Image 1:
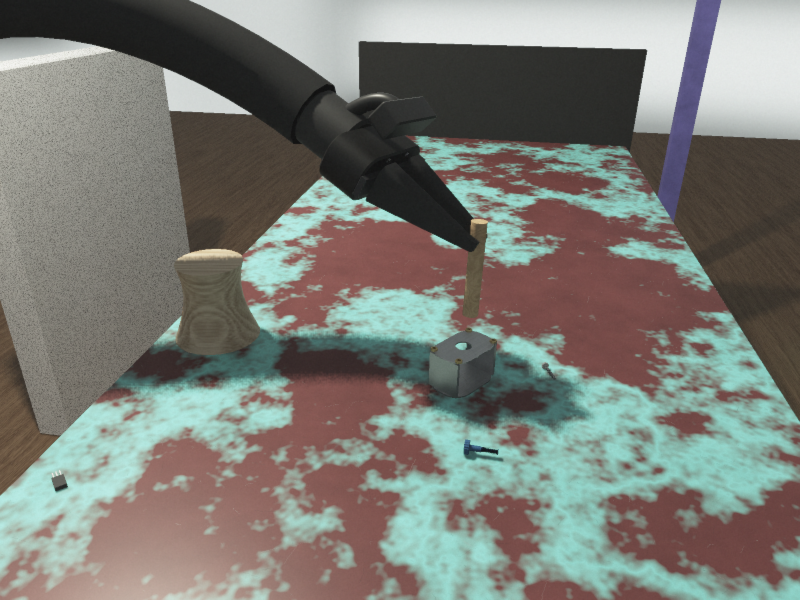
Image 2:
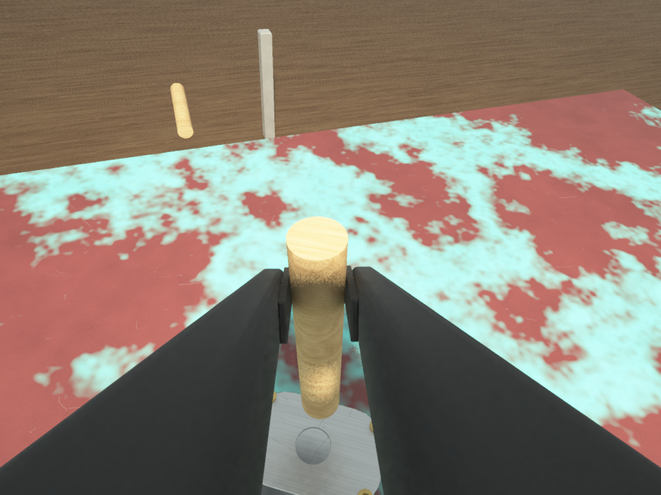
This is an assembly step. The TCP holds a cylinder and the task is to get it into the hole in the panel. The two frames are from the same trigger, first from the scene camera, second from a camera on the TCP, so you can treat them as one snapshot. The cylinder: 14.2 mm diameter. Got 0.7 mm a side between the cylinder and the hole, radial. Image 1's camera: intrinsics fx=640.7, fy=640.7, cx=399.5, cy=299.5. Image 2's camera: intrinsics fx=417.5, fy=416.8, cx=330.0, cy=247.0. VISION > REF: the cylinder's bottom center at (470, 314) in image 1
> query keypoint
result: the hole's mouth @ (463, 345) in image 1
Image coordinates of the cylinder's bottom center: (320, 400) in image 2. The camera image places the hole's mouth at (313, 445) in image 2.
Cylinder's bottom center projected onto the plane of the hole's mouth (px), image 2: (316, 433)
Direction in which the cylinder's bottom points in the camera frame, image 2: [-0.01, 0.69, 0.72]
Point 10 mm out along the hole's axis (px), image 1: (464, 336)
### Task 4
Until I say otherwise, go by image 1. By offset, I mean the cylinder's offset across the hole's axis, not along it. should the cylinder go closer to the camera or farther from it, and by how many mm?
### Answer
farther from the camera, 3.0 mm
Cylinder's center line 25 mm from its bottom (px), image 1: (472, 289)
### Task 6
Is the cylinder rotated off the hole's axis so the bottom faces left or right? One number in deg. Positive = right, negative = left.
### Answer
-2
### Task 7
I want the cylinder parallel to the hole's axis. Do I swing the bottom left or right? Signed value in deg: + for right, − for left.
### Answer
2
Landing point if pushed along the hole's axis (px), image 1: (467, 347)
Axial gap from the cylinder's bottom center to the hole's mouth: 34.9 mm
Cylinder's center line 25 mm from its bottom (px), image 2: (319, 368)
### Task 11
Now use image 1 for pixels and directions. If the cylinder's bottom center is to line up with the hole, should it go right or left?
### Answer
Left
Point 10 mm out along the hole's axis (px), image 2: (314, 437)
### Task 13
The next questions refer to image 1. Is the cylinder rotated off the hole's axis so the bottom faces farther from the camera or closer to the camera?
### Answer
Closer
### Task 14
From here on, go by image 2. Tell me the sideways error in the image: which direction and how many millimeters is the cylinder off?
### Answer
Right, 0.7 mm
